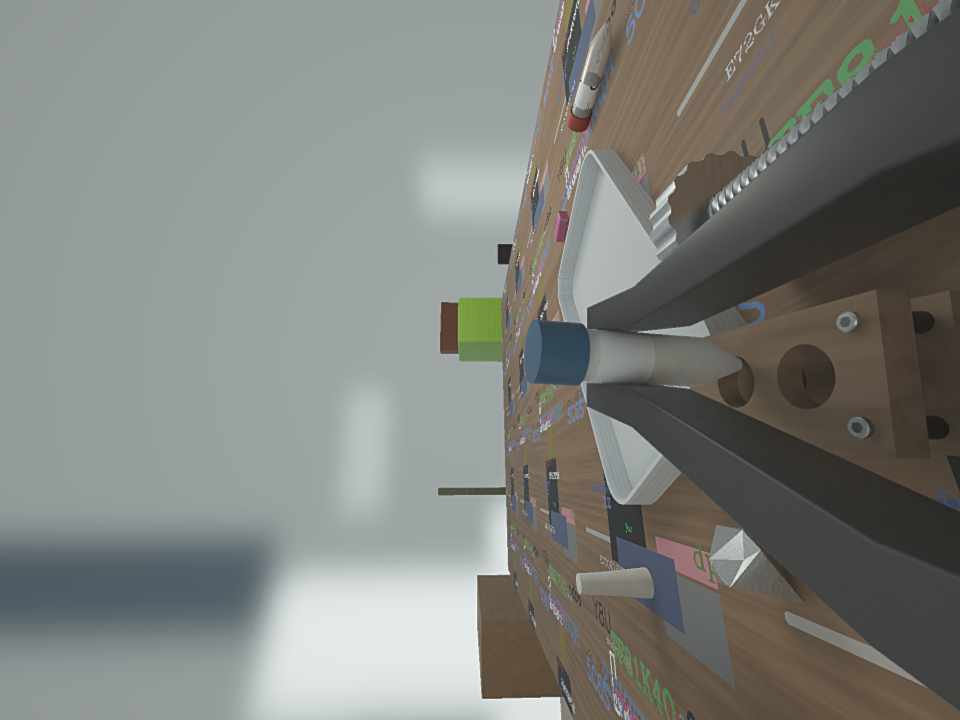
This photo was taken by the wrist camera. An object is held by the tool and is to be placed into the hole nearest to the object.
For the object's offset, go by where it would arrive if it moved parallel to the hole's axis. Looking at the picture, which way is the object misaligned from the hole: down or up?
Up
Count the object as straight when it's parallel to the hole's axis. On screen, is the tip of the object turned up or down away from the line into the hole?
down
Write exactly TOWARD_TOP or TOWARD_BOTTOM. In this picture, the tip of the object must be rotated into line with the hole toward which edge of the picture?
TOWARD_TOP
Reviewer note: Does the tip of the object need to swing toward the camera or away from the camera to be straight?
The tip needs to swing 5° toward the camera.
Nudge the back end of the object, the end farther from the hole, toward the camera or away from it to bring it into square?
Away from it
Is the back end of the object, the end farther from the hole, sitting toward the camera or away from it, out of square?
Toward the camera
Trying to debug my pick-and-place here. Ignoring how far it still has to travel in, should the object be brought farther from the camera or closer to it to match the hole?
Farther
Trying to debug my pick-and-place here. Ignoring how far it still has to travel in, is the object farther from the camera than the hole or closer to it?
Closer
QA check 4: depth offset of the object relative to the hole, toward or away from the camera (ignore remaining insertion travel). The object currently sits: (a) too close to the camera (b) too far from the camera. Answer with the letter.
a
